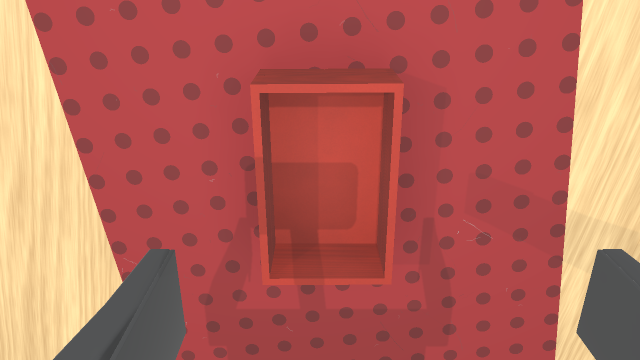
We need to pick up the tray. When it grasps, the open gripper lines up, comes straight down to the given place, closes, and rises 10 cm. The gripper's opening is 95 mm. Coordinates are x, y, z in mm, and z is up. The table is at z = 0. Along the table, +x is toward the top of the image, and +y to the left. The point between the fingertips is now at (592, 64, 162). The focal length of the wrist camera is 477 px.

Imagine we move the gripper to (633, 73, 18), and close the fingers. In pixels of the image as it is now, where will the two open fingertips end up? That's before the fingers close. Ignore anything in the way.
(233, 40) and (431, 39)

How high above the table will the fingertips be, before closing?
18 mm

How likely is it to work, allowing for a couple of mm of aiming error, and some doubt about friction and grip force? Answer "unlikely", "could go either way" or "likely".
unlikely
